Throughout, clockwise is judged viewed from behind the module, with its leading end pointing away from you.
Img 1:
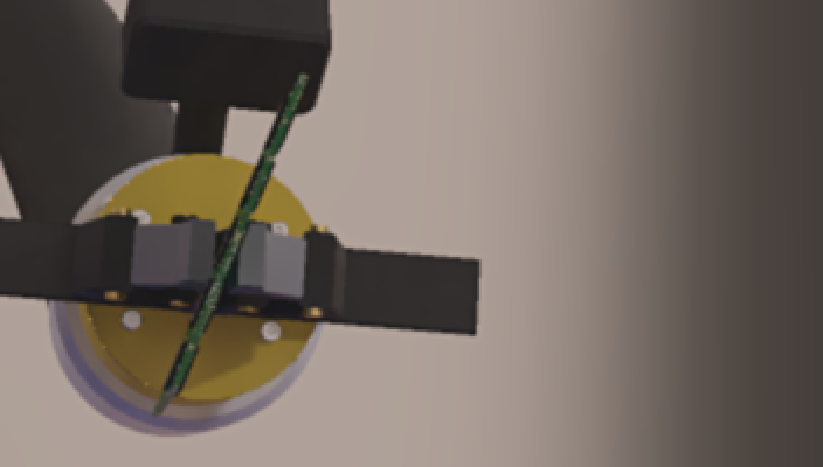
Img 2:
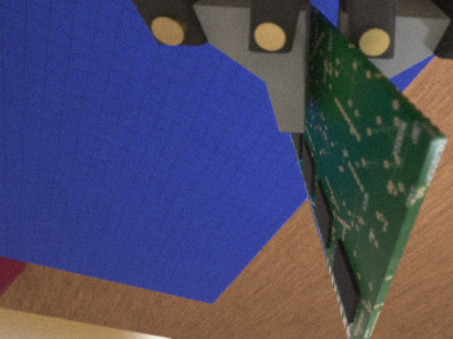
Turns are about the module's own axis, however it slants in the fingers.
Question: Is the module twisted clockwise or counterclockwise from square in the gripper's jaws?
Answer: Counterclockwise
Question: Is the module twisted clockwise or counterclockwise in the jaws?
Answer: Counterclockwise
